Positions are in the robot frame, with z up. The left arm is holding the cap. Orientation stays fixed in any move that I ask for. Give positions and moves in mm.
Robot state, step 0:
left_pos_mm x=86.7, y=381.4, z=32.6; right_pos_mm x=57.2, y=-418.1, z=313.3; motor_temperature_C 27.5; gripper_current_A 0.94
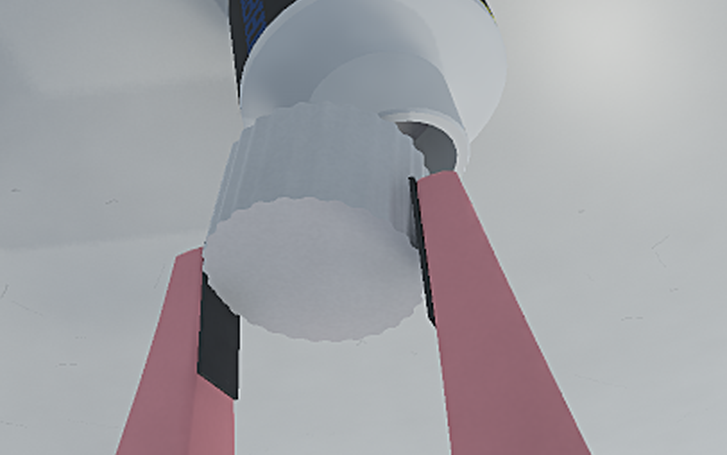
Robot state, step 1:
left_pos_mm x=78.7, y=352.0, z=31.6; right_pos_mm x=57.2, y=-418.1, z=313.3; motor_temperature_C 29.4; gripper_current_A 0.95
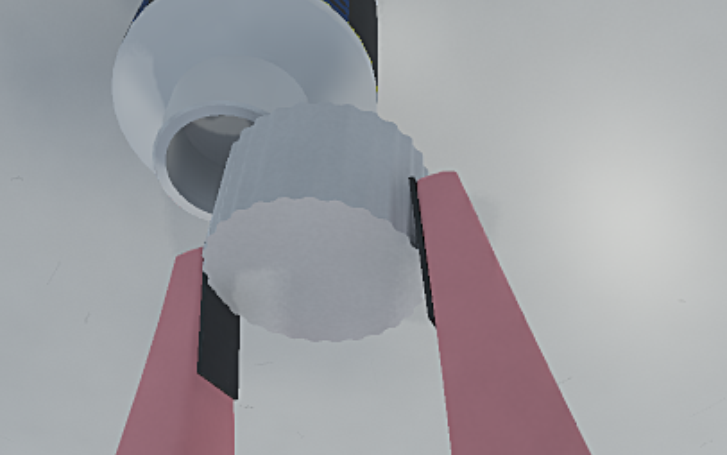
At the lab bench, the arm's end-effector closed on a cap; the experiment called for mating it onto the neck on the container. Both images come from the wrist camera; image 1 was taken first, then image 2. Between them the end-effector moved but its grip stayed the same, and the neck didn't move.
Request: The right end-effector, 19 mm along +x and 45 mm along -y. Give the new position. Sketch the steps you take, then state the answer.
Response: Now at x=57.2, y=-418.1, z=313.3
Move by x=19.0, y=-45.0, z=0.0
x: 57.2 + 19.0 = 76.2
y: -418.1 - 45.0 = -463.1
z: 313.3 + 0.0 = 313.3
Answer: x=76.2, y=-463.1, z=313.3
